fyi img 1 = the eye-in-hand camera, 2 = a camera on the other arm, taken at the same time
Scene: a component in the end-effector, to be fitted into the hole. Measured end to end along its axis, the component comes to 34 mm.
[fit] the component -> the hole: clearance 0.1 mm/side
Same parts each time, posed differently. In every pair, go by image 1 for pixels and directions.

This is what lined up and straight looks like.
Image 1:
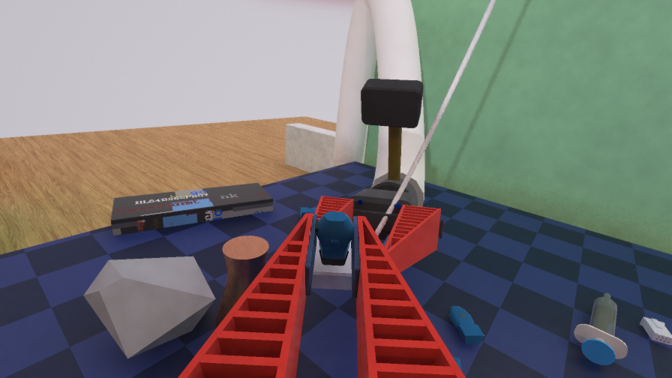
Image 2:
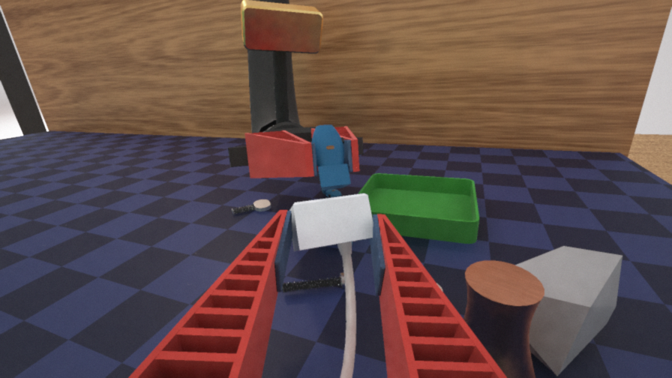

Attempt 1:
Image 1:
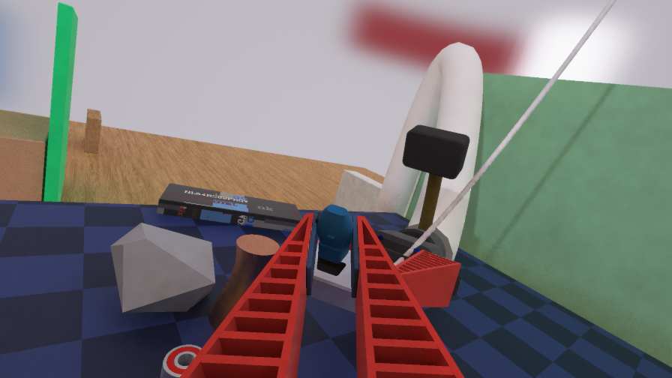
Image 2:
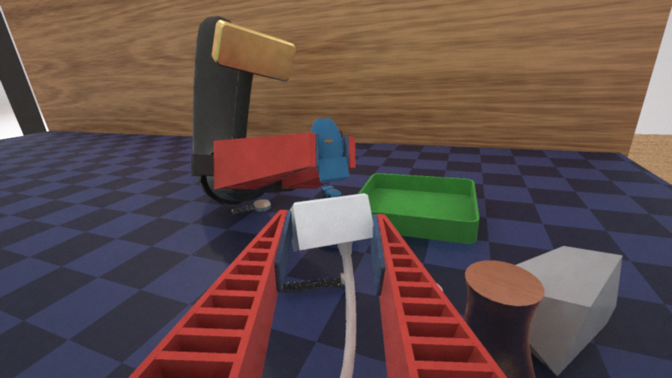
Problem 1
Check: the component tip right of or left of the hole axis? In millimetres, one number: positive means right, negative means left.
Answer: 0.0
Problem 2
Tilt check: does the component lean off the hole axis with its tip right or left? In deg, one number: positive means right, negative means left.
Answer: 0
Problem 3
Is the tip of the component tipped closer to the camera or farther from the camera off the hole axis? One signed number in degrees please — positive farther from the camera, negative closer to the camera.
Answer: 0
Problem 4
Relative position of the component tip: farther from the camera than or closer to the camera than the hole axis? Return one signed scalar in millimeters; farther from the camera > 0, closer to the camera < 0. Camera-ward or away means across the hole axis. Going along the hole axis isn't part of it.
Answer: 0.0
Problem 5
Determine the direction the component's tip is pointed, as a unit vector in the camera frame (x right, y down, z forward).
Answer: [-0.09, 0.71, 0.70]

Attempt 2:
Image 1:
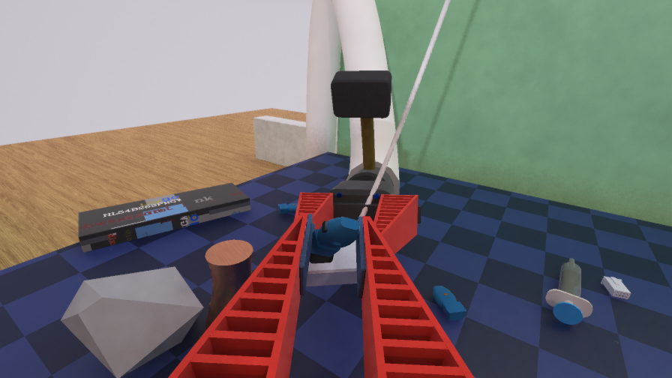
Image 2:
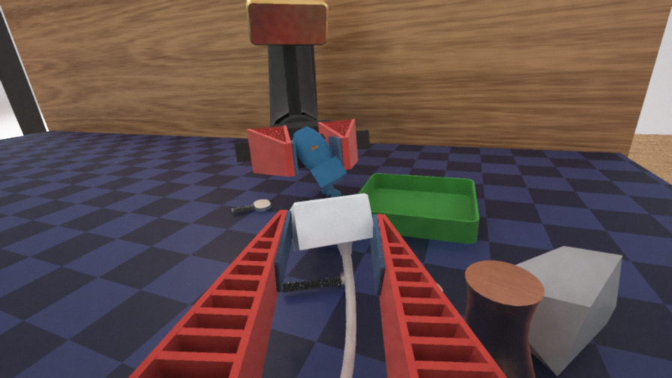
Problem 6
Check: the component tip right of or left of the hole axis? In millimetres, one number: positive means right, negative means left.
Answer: 0.0
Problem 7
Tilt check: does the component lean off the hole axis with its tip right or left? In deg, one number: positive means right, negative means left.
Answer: -22
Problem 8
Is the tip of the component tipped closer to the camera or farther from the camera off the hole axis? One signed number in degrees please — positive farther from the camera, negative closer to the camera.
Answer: 6
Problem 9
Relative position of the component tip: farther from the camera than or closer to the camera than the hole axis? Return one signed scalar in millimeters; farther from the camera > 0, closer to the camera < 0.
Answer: 0.1
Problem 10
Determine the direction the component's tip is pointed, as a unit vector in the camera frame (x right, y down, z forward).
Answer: [-0.42, 0.45, 0.79]

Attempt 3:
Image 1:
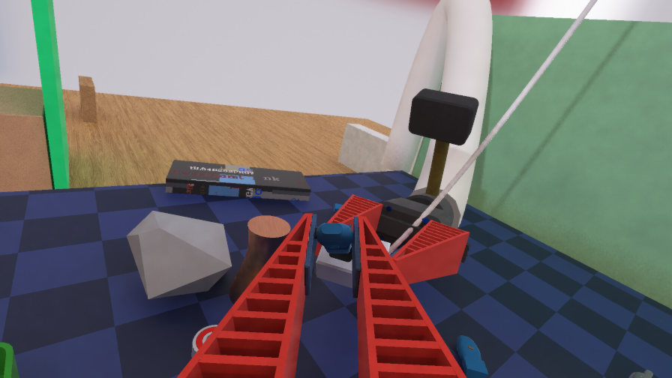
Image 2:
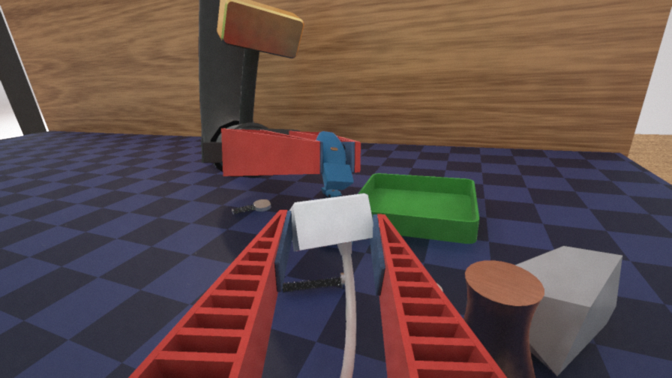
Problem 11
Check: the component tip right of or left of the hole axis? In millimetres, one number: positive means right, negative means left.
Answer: -2.0
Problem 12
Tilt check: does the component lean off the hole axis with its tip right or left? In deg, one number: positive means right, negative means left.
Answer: 6
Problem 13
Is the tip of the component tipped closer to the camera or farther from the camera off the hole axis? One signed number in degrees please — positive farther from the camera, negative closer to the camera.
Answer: 16
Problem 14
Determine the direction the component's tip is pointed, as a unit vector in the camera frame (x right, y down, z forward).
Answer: [0.09, 0.38, 0.92]

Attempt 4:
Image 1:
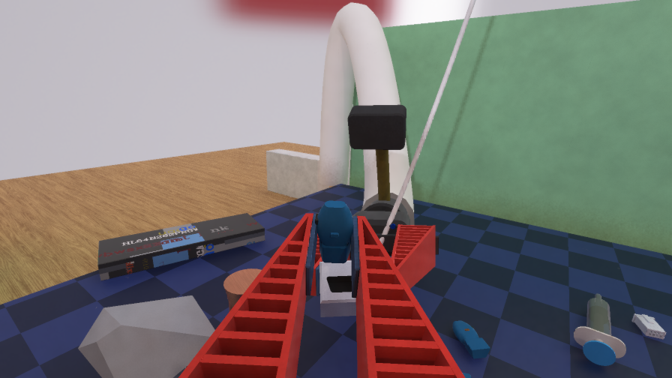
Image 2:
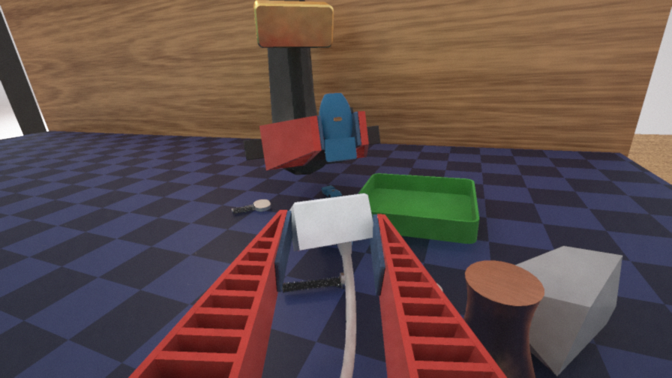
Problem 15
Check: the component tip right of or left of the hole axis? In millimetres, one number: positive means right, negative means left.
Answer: -4.6
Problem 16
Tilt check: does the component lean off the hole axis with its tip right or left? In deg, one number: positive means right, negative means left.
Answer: 2
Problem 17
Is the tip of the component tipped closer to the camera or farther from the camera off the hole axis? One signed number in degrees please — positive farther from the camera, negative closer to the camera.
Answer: -13
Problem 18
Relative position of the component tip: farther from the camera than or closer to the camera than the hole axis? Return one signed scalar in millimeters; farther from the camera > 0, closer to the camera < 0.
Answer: 5.3
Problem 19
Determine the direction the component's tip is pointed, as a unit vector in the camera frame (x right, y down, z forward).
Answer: [-0.01, 0.81, 0.59]

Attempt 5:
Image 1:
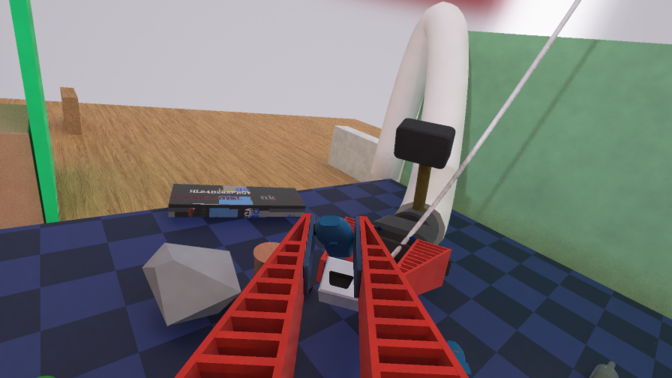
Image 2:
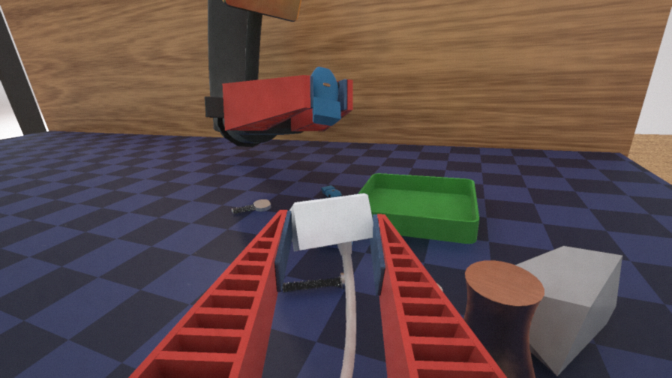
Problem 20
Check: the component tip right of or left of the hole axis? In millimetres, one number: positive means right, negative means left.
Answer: -1.6
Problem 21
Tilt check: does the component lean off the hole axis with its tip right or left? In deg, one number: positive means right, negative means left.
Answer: 10
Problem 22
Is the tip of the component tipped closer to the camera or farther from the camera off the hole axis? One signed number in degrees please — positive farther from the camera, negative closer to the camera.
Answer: 6
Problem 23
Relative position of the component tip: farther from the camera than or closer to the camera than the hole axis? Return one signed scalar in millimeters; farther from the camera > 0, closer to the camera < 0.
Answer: -0.8
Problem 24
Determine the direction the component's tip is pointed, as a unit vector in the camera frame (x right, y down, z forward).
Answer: [0.15, 0.53, 0.84]
